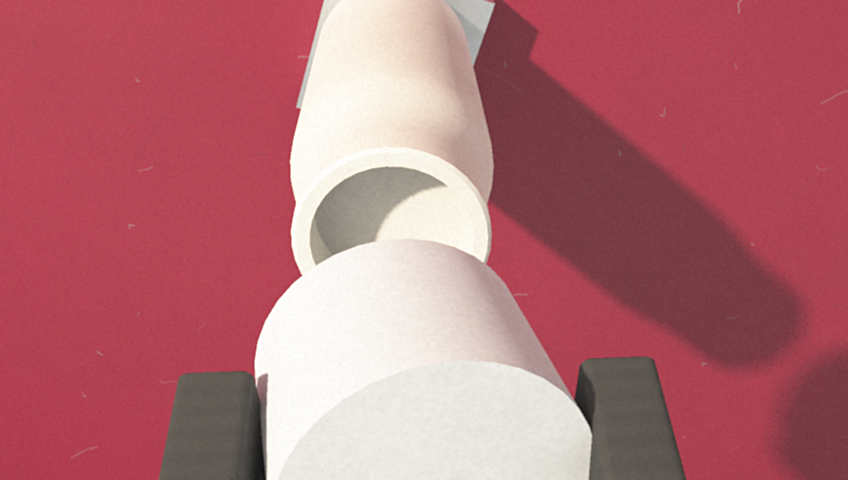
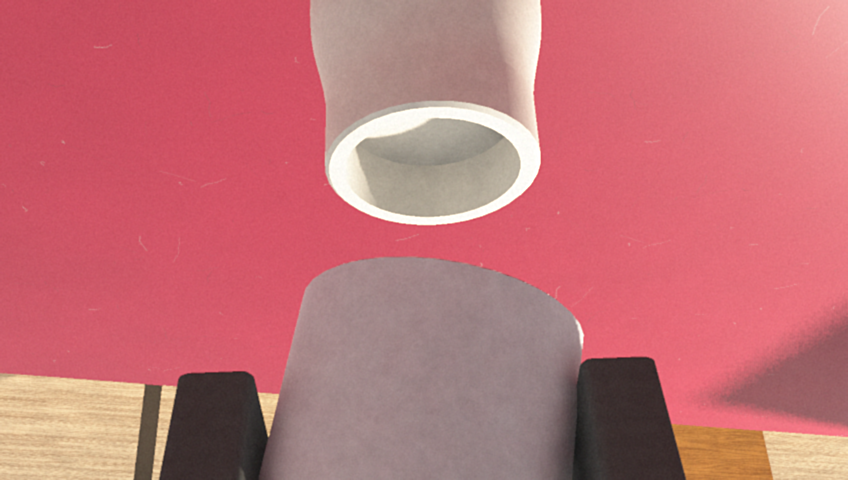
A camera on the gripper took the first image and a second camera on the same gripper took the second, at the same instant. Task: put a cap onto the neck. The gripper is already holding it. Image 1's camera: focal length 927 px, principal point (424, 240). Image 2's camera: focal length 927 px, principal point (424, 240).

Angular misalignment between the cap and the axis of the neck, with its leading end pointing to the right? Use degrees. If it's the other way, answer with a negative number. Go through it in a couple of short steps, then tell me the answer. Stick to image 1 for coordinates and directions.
Leading end at (391, 357)
20 mm back along its center line: (428, 466)
If it were straight, that would be at (391, 471)
The difference has a component of 36.8 px to the right
At about 9.63 px/mm, that's 36.8 / 9.63 = 3.8 mm
Its back end leans asin(3.8 / 20) = 11° that way, so its leading end points to the left
Final answer: -11
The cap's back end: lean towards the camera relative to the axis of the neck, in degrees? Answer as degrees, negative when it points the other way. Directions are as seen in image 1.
+1
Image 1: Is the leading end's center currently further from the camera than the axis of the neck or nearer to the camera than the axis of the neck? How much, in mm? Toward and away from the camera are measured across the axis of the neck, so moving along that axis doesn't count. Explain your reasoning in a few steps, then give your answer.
Image 1: leading end at (391, 357), neck at (391, 241)
Image 2: leading end at (441, 324), neck at (432, 171)
Let g be the gap along the axis, d the offset away from image 1's camera, and s the offset to the right in image 1
s ≈ 0.1 mm
In image 1 it looks 14.3 mm out along the axis: 0.48 g + 0.88 d = 14.3
In image 2 it looks 18.0 mm out along the axis: 0.83 g - 0.56 d - 0.04 s = 18.0
Solving: g = 23.9 mm, d = 3.2 mm
Final answer: 3.2 mm further
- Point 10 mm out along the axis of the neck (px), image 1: (391, 277)
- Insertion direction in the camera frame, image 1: [-0.03, -0.48, 0.88]
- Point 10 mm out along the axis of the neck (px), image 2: (436, 236)
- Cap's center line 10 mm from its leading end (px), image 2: (428, 404)
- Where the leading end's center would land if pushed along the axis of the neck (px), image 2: (433, 157)
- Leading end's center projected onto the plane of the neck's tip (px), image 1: (392, 260)
